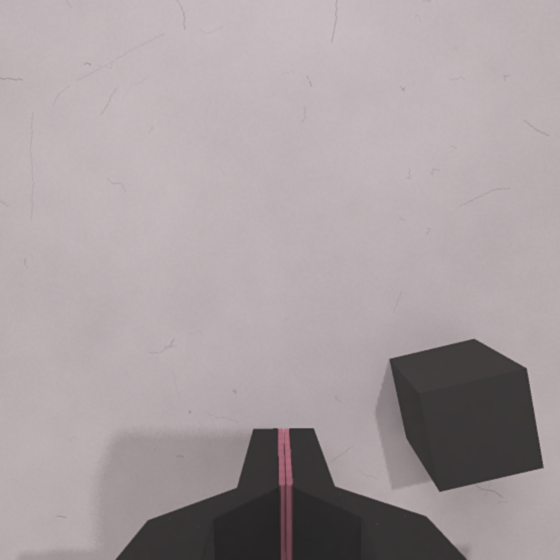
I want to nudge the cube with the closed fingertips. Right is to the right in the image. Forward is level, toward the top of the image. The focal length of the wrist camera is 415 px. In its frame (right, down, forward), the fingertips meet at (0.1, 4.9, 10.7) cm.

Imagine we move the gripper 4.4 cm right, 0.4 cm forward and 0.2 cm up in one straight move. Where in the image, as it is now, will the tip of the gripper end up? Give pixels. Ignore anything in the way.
(455, 459)

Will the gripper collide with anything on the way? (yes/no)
yes

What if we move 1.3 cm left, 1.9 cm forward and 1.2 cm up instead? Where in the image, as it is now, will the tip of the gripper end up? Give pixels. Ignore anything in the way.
(228, 424)

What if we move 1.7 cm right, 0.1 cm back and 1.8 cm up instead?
(365, 524)
